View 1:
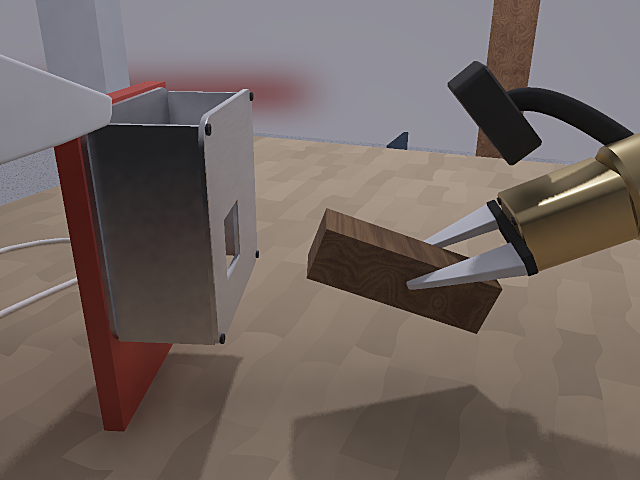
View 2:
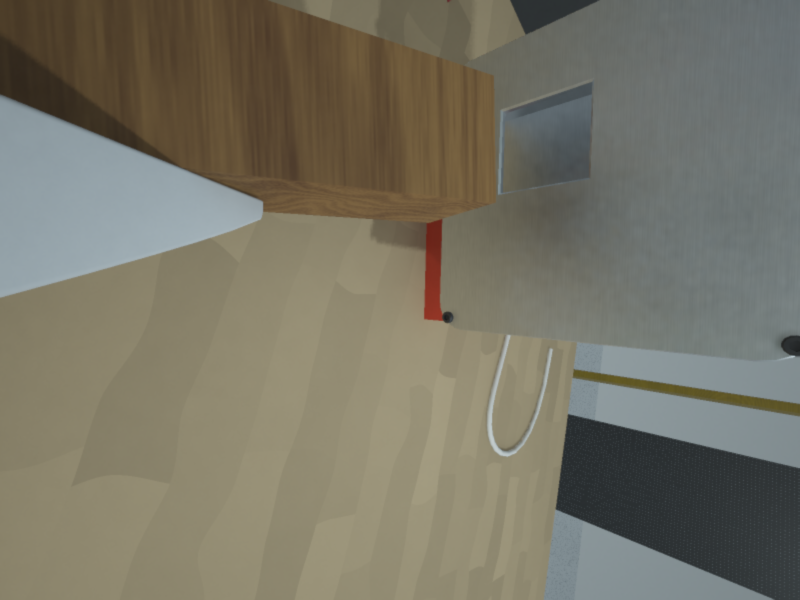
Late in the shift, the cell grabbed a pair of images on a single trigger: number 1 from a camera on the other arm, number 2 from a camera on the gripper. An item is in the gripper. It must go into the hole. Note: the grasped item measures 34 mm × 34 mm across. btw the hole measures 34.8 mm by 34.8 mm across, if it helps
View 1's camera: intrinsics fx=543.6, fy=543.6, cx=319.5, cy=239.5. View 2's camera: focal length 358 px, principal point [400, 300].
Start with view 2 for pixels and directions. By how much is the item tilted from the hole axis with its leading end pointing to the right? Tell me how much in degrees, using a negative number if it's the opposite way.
+20
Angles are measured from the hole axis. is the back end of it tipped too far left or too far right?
left
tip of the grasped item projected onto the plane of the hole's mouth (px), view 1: [239, 239]
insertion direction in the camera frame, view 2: [0.67, 0.00, 0.74]
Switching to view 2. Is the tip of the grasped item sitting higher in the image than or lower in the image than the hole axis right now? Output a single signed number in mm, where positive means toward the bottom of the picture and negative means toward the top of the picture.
+18.6
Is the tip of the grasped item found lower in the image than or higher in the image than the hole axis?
lower
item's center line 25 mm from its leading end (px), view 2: [385, 147]
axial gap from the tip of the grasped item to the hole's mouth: 47.5 mm
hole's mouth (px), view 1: [232, 238]
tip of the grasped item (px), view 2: [456, 159]
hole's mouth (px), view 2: [541, 141]
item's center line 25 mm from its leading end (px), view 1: [354, 255]
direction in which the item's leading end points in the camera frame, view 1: [-0.94, -0.32, -0.13]
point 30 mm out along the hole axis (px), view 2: [508, 112]
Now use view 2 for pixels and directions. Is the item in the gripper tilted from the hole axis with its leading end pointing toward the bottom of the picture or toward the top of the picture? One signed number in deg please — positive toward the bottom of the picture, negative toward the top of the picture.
-3
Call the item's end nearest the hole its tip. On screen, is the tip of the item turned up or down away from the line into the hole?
up
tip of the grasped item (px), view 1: [316, 242]
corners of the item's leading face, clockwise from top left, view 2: [426, 126], [494, 75], [496, 202], [428, 222]
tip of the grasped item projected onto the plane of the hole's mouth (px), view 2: [519, 192]
